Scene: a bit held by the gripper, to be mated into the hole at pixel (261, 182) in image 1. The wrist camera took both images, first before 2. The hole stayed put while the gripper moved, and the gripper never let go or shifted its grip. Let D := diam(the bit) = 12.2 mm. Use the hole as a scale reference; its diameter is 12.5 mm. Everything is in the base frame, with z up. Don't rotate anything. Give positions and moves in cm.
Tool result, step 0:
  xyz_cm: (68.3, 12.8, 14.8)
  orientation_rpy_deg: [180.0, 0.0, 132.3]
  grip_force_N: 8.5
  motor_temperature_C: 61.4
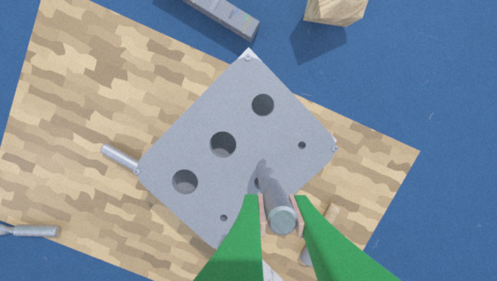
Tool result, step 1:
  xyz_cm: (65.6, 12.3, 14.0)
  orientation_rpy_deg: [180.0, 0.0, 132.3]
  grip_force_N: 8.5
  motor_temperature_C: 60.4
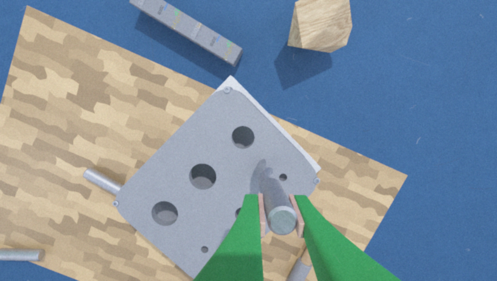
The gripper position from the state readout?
(65.6, 12.3, 14.0)
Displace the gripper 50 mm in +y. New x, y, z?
(65.6, 17.3, 14.0)
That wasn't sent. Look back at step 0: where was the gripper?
(68.3, 12.8, 14.8)
